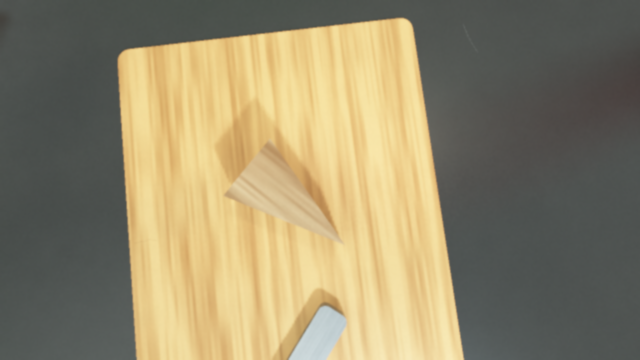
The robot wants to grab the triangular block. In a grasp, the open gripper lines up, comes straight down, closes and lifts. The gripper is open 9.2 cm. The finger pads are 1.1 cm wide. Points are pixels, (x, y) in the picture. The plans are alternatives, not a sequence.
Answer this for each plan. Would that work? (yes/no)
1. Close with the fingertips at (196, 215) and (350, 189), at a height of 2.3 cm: yes
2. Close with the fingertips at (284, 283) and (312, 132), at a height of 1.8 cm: yes
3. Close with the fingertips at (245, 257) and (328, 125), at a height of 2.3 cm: yes
